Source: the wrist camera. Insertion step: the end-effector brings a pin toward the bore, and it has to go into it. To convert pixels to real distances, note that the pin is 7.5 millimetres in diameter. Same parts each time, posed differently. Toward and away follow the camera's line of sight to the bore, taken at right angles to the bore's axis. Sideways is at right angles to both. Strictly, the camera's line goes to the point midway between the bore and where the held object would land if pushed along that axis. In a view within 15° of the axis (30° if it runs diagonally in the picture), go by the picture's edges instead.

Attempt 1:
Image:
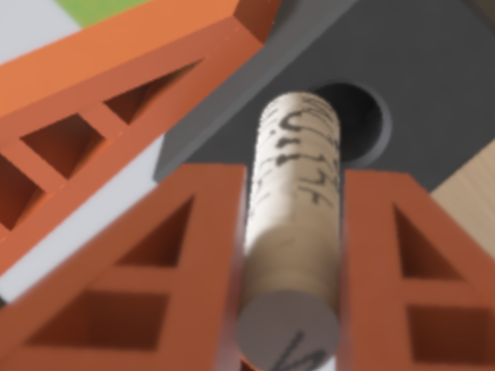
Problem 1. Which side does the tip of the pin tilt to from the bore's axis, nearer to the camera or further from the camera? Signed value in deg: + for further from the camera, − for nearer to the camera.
-1
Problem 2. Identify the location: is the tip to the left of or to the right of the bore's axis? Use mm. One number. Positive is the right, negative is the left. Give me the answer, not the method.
-4.0
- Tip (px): [299, 129]
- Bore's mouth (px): [340, 126]
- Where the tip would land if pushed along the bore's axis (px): [300, 102]

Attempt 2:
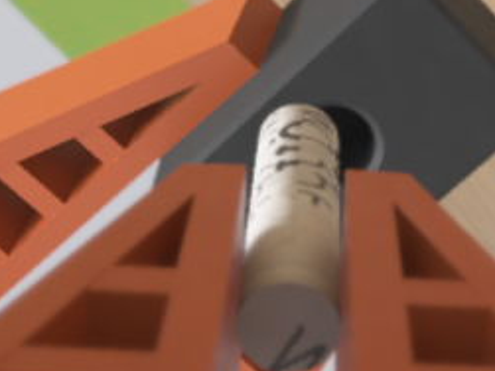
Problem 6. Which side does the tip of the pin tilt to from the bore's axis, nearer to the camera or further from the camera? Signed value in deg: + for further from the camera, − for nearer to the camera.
0
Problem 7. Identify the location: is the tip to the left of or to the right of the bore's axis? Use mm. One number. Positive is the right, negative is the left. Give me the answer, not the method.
-3.4
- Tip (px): [298, 141]
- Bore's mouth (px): [333, 148]
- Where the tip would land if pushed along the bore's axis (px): [300, 112]

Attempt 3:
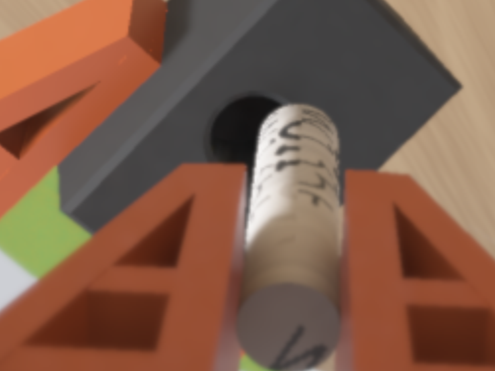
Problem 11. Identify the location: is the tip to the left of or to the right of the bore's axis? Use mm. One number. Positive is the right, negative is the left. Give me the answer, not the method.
3.8
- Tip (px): [298, 141]
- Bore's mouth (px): [254, 139]
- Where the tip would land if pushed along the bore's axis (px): [290, 124]
